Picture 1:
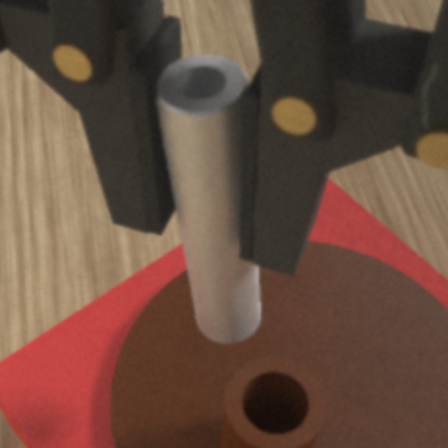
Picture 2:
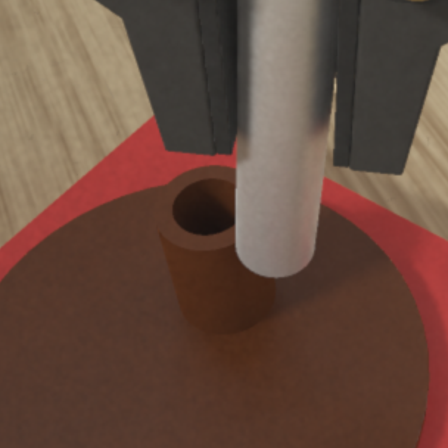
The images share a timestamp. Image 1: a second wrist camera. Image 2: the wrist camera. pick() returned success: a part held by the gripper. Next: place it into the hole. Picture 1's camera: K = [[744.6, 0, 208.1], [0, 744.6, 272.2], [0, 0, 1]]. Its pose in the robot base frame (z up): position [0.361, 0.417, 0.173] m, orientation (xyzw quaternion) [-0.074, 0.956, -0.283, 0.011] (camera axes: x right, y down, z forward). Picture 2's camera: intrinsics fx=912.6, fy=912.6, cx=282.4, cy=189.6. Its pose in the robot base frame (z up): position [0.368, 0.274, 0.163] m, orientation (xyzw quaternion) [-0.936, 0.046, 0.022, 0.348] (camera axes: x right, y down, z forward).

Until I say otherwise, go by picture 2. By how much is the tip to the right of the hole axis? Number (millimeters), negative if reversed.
8.7
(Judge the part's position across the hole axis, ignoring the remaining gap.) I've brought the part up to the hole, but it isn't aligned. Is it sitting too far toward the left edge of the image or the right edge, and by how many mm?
The right edge, 8.7 mm
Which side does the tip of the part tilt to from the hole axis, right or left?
Left
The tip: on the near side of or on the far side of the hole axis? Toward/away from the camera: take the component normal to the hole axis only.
Near side
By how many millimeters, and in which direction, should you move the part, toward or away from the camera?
13.5 mm away from the camera
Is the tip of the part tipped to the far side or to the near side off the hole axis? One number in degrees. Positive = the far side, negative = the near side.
3
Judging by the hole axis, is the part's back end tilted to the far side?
No
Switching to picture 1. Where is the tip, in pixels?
(228, 315)
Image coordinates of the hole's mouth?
(275, 402)
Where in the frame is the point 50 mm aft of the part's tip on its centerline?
(201, 88)
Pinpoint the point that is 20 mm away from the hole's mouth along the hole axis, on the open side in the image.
(288, 348)
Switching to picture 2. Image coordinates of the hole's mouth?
(208, 206)
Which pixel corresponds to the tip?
(275, 244)
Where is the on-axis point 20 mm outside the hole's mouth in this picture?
(189, 114)
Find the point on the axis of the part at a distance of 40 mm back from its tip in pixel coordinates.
(289, 30)
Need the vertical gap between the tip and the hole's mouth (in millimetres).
5.0 mm
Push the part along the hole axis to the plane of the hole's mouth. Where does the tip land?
(277, 265)
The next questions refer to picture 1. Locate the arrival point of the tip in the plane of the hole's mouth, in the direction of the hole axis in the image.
(227, 329)
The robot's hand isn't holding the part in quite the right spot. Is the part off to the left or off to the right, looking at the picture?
It's off to the left.
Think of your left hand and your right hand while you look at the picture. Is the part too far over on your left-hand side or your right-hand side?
It's too far over on the left-hand side.
